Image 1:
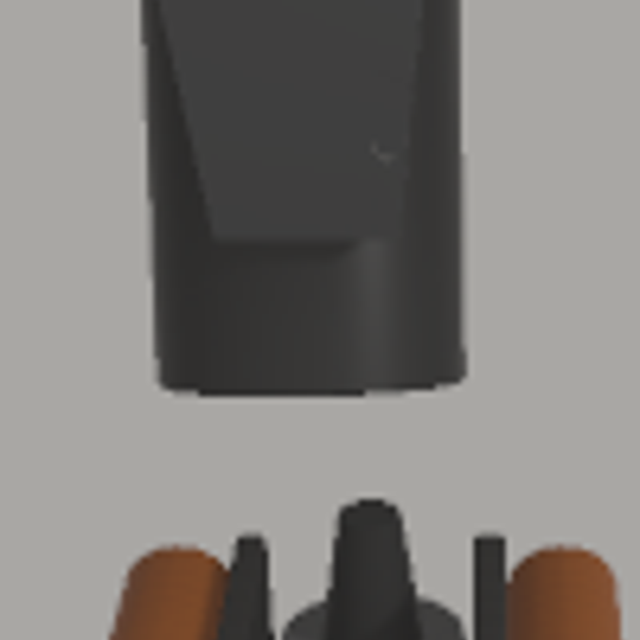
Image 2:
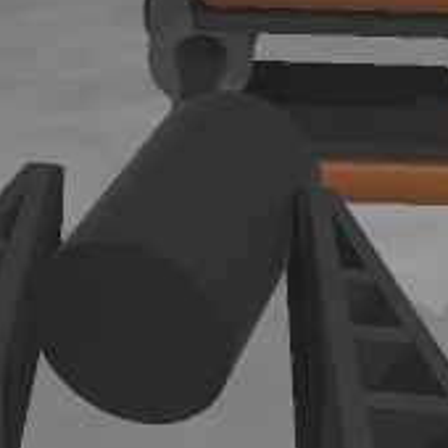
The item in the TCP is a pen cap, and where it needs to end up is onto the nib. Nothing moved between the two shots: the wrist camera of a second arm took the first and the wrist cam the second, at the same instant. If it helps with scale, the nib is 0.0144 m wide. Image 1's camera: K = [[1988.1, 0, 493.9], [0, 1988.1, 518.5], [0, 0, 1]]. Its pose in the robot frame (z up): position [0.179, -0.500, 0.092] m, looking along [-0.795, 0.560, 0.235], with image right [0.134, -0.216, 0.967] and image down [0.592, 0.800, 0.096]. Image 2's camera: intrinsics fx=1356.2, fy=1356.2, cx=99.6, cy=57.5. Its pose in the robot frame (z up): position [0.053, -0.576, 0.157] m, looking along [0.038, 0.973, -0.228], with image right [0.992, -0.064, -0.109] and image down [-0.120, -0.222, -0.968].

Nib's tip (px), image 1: (369, 513)
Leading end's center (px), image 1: (312, 383)
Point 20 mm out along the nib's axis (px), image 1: (360, 232)
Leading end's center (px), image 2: (236, 169)
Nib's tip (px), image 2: (198, 95)
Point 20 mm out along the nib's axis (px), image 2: (193, 180)
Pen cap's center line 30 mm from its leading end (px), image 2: (137, 319)
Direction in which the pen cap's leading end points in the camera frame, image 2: [0.39, -0.39, 0.84]
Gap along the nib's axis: 12 mm
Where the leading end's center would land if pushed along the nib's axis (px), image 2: (236, 121)
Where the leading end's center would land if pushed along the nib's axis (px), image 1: (319, 544)

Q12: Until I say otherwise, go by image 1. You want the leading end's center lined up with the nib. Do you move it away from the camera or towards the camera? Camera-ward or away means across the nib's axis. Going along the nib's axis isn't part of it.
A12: Away

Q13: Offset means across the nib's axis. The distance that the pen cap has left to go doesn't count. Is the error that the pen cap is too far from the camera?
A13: No

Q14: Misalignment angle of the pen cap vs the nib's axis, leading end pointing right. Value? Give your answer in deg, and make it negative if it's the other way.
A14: -1

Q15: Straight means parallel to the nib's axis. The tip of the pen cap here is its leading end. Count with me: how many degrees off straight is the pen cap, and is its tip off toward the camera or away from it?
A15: 18 degrees, toward the camera.

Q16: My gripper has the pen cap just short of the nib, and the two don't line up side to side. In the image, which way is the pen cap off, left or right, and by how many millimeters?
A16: Left, 3 mm

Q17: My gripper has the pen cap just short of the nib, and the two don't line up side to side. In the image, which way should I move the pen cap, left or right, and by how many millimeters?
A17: Right, 3 mm

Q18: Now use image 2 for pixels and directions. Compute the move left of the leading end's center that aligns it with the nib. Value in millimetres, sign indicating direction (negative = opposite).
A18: 5

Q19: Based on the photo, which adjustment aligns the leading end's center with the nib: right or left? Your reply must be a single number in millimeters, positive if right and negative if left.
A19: -5
